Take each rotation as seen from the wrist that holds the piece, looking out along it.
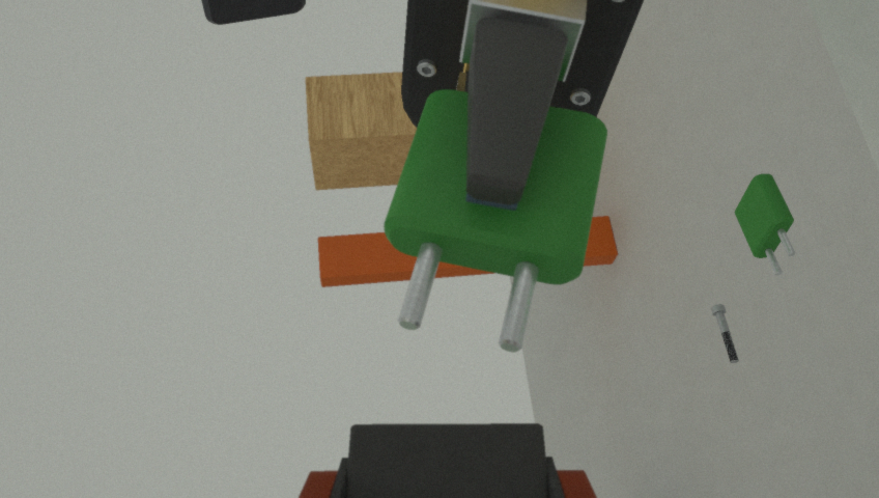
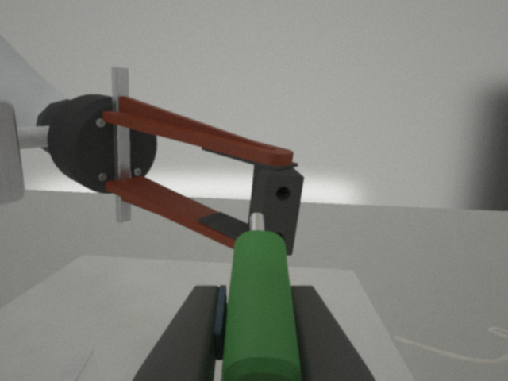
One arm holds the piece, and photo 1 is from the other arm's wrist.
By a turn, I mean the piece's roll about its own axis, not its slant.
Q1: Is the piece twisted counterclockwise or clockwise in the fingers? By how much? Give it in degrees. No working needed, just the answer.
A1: Clockwise, 7°
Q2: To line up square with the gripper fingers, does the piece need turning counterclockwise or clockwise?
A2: Counterclockwise
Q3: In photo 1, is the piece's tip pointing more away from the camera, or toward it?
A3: Toward
